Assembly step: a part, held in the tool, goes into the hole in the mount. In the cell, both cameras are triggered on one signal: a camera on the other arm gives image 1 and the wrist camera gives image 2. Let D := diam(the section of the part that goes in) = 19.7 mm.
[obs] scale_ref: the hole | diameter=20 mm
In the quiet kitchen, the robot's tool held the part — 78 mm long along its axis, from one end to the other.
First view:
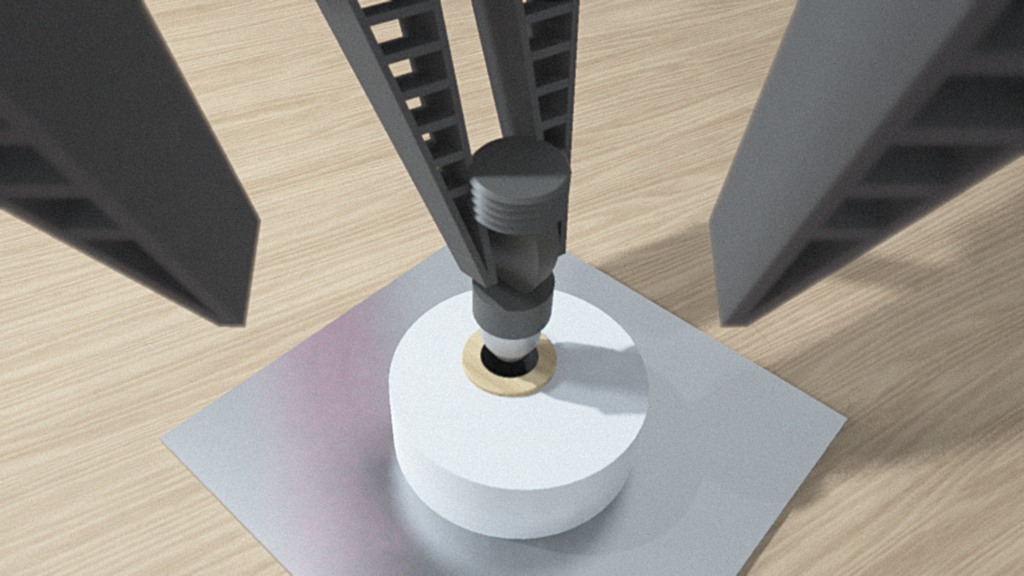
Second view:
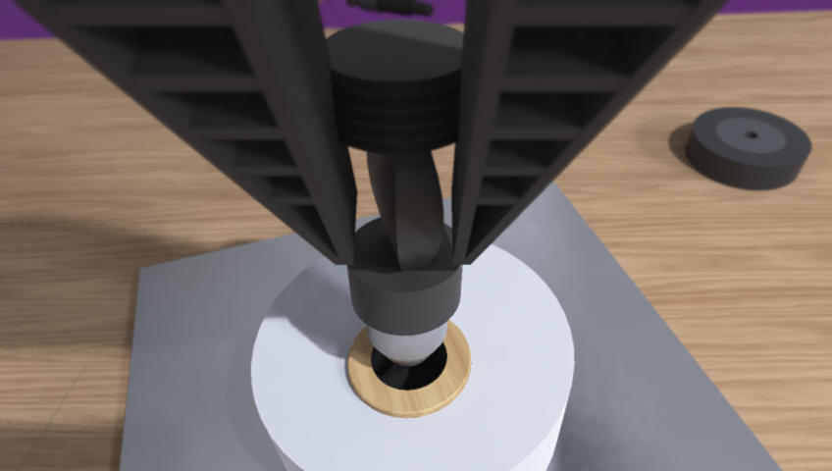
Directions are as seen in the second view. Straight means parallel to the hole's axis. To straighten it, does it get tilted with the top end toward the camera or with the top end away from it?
Top toward

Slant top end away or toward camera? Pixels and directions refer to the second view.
toward

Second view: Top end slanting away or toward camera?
away

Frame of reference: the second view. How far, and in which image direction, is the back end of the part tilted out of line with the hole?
2.7° to the right

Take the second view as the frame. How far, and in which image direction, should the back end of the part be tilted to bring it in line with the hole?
2.7° to the left

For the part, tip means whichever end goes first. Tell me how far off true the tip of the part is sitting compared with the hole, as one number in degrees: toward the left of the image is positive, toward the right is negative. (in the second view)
2.7°
